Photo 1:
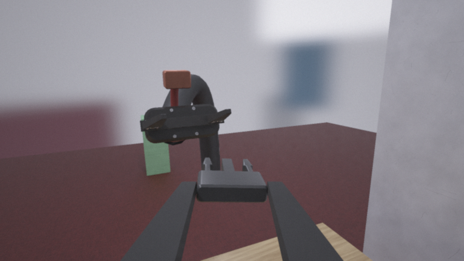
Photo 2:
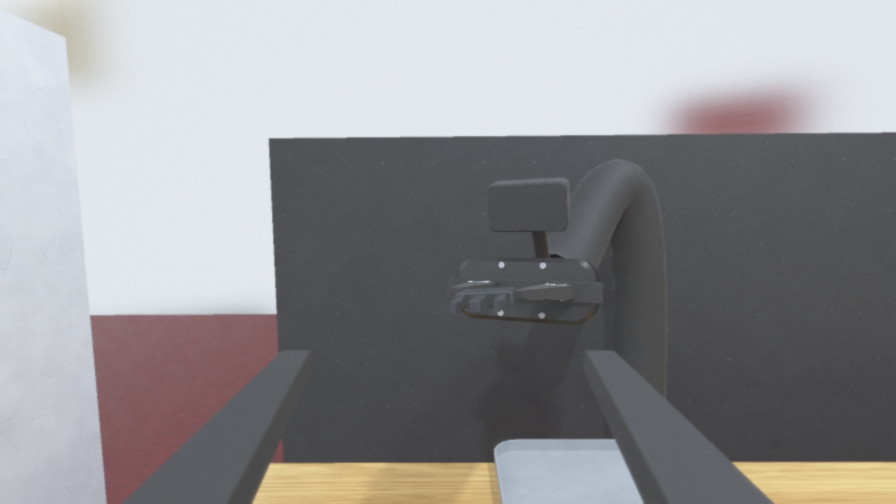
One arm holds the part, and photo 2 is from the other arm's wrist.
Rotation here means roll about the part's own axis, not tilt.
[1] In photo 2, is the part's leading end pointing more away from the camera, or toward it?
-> Toward

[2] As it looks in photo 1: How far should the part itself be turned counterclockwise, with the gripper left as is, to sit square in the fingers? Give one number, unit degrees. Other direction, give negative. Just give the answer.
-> 4
